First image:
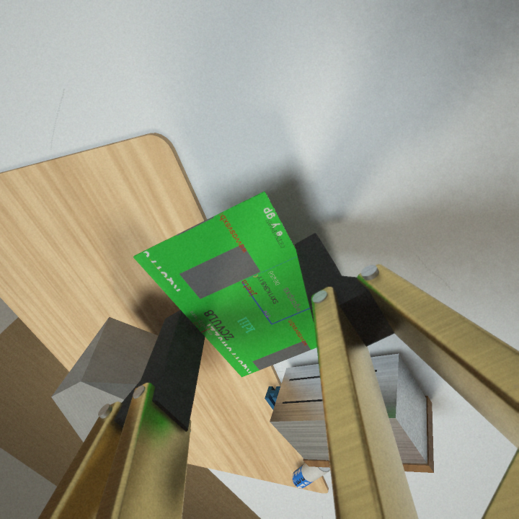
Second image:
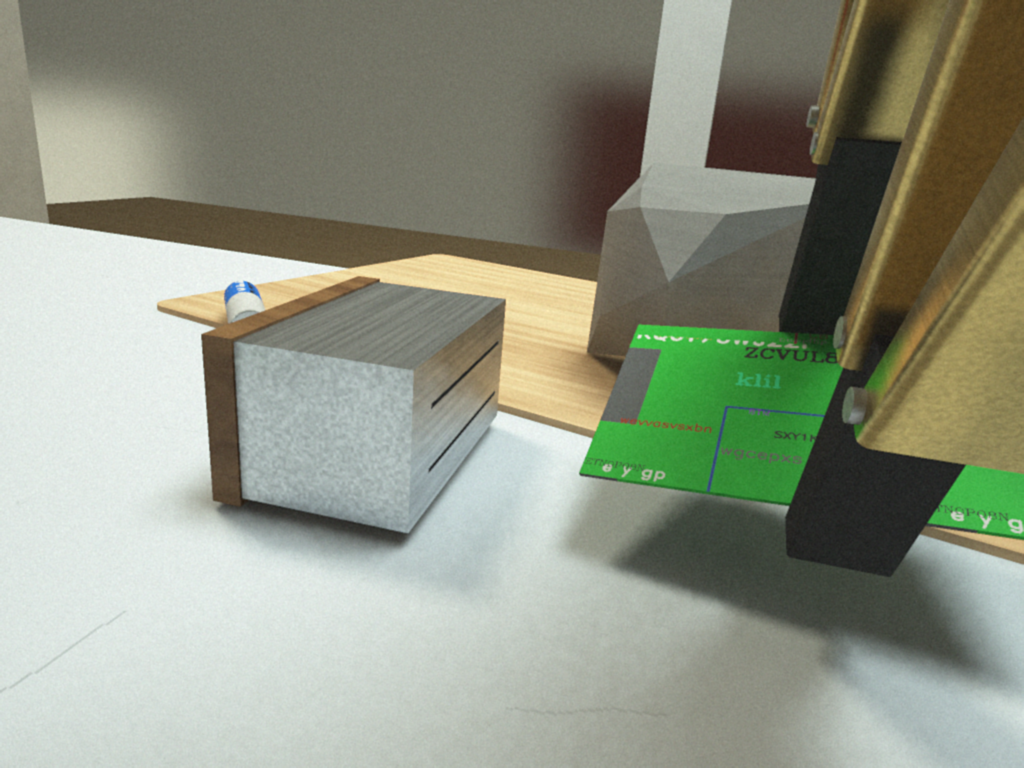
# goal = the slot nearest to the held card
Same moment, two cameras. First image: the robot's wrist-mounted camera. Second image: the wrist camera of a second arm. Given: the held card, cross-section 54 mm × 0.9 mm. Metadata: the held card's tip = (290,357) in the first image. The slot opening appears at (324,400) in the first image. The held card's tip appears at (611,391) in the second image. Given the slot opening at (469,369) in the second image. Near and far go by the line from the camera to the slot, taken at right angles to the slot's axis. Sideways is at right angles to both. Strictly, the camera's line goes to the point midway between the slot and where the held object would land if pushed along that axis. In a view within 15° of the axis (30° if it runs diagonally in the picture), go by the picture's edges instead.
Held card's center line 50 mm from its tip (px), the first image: (243,290)
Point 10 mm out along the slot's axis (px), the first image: (315,388)
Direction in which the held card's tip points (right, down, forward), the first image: [0.44, 0.69, 0.57]
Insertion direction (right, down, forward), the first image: [0.54, 0.74, 0.40]
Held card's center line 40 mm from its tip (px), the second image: (793,408)
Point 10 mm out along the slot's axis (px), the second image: (508,375)
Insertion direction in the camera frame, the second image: [-0.97, -0.16, 0.20]
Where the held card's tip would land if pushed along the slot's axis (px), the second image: (469,369)
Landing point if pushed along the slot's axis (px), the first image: (325,400)

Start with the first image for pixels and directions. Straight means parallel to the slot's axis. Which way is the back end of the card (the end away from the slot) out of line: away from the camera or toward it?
Toward it

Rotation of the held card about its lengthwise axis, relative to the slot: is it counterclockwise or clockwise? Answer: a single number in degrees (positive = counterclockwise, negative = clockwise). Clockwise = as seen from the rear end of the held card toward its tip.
+23

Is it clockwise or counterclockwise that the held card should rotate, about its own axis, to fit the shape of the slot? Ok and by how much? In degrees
Clockwise, 23°

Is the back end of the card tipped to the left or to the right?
right

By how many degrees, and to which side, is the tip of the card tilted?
2° to the left

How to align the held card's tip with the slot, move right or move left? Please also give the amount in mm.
0.0 mm

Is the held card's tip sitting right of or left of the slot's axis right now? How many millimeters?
0.0 mm
